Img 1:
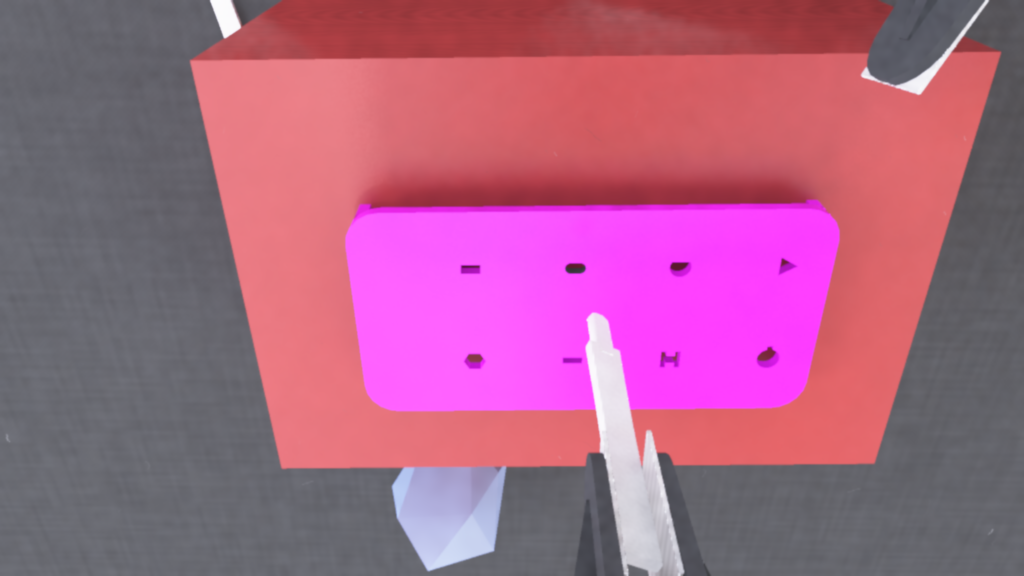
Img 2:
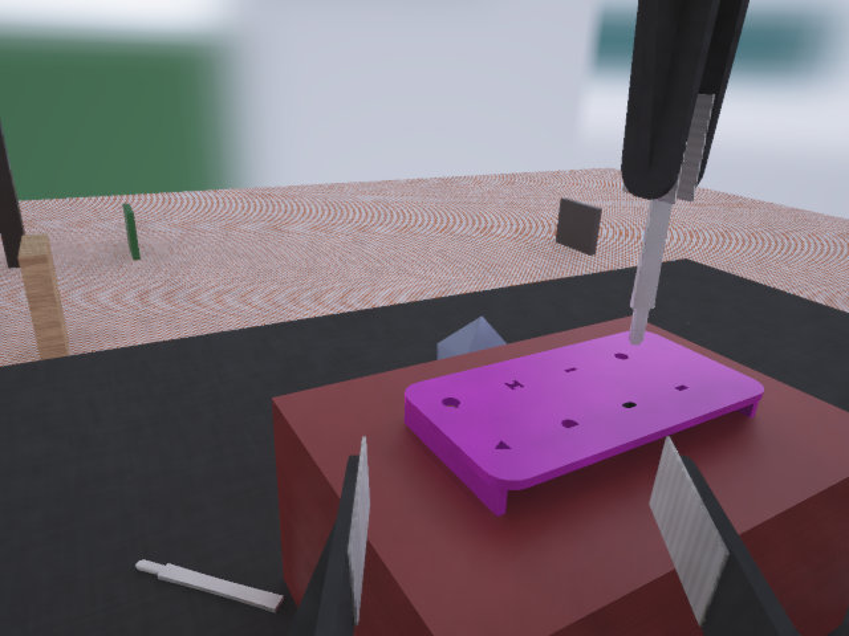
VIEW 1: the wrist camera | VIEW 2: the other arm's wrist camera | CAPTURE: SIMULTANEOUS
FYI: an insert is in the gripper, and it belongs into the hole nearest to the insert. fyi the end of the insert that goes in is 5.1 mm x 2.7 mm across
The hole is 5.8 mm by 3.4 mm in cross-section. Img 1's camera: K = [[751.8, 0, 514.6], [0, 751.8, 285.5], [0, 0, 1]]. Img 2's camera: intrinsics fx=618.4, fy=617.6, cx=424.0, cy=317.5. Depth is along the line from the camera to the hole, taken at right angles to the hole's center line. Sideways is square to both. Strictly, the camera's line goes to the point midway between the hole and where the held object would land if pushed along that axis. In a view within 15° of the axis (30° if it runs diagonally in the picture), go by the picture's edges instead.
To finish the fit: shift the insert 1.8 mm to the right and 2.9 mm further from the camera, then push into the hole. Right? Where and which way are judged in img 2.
No. Roll the insert 25° anticlockwise, as seen from its rear end. Then make that move, and guide it straight in.
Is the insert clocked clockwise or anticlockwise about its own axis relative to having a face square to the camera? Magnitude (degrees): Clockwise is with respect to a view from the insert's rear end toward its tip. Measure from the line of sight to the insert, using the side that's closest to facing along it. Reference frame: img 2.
Can't tell exactly from this view: probably between 3° anticlockwise and 42° anticlockwise. A closer look or another angle would help.
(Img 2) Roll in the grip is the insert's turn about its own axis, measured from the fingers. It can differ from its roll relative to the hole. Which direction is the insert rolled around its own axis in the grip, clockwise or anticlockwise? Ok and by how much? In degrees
Clockwise, 24°
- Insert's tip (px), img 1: (597, 316)
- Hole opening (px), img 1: (575, 268)
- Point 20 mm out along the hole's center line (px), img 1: (581, 308)
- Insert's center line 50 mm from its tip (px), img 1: (623, 465)
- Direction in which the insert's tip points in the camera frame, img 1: [0.00, -0.50, 0.86]
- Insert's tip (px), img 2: (635, 344)
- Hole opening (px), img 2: (629, 404)
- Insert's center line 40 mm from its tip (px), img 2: (656, 228)
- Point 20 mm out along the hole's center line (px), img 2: (638, 354)
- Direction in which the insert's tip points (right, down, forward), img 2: [-0.04, 0.92, 0.38]
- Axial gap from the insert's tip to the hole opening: 24.7 mm
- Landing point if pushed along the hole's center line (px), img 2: (623, 407)
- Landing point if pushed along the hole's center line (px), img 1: (588, 266)
